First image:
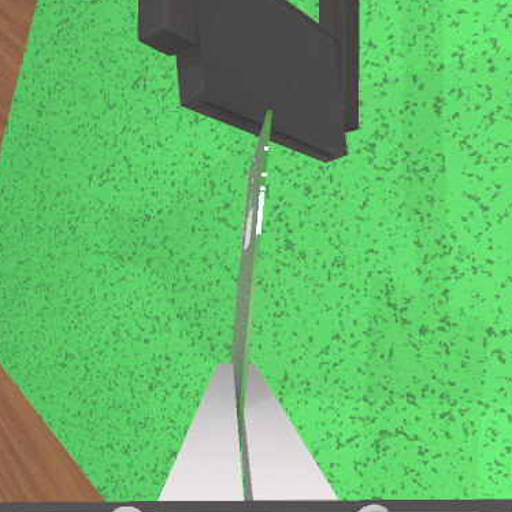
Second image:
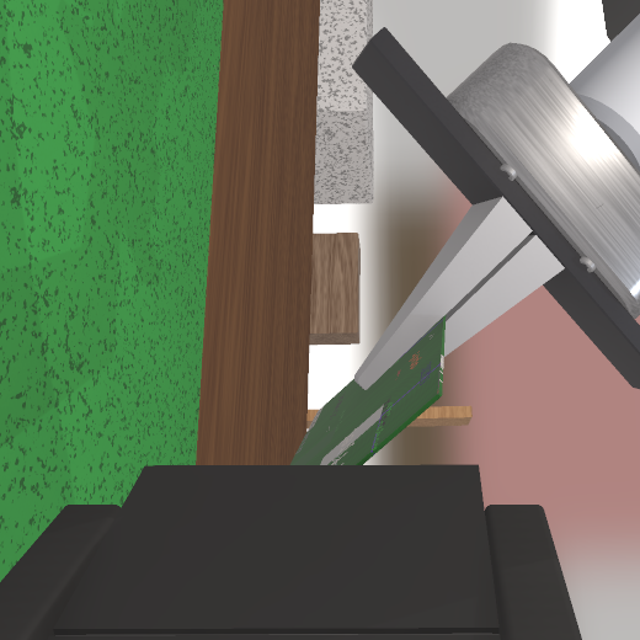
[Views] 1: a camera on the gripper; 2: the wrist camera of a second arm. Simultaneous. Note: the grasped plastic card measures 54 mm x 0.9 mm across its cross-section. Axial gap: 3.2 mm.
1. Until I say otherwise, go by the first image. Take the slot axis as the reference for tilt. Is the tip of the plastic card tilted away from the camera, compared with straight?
No
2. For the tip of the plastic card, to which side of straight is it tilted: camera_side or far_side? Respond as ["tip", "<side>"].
["tip", "camera_side"]
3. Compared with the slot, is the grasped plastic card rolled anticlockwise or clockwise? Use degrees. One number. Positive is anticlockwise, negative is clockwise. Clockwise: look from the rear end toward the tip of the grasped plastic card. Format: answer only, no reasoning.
-43.3
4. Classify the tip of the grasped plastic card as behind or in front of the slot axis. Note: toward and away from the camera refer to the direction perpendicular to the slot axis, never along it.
In front
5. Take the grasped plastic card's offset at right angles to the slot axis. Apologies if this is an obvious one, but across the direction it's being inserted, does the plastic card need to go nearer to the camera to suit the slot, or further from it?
further
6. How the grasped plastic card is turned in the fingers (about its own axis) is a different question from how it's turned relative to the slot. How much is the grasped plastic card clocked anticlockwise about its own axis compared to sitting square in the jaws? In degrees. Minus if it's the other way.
-1.3
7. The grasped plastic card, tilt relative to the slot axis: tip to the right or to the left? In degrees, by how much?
11.8 deg right
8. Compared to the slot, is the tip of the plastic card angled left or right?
Right.
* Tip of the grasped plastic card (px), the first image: [257, 147]
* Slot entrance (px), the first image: [276, 134]
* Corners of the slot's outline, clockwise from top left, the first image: [202, 105], [207, 103], [332, 155], [327, 157]
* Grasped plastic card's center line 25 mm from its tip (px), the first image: [248, 246]
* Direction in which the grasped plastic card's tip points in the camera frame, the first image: [0.09, -1.00, 0.00]
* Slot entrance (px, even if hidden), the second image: [313, 481]
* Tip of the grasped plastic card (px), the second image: [335, 485]
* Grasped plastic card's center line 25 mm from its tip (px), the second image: [353, 433]
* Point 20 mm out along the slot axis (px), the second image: [326, 419]
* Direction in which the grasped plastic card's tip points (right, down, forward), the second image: [-0.05, 0.19, -0.98]
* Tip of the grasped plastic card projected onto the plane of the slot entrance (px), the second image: [333, 496]
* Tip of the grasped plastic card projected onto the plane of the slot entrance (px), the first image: [256, 135]
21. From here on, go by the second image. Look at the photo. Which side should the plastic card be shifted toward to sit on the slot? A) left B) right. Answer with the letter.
A
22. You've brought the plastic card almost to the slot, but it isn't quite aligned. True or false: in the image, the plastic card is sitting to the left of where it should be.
False
